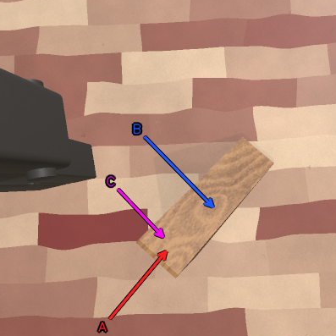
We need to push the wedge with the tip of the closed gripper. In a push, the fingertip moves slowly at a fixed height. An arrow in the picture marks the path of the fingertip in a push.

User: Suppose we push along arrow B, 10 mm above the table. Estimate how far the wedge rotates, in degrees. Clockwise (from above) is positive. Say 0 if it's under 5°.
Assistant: 33
